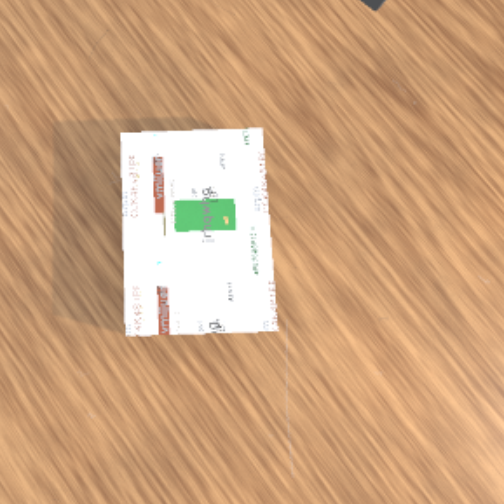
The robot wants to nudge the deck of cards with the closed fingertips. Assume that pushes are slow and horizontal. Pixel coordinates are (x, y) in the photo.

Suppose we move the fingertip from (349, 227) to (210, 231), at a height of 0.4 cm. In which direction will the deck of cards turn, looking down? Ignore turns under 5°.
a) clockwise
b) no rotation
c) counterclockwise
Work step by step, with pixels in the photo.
In the photo, it goes mostly left.
The center of mass is at (194, 231).
The push's line passes through the center of mass.
Pushing left, through the center of mass, slides it with almost no turn.
Answer: b
